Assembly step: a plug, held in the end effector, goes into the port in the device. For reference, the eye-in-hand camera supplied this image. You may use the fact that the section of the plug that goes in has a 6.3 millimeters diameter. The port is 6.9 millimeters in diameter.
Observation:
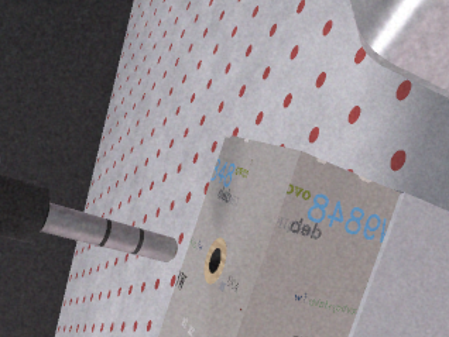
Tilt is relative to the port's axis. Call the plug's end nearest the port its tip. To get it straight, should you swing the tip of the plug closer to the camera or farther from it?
closer
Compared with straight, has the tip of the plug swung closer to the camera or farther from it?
farther
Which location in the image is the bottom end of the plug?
[173, 251]
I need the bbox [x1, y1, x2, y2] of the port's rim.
[209, 248, 221, 273]
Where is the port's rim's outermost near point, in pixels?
[220, 261]
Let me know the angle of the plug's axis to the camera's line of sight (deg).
65.8
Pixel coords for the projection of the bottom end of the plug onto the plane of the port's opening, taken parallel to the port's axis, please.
[215, 260]
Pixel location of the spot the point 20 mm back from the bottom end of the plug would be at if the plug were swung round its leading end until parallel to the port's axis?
[86, 230]
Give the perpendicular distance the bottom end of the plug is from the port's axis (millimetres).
0.0
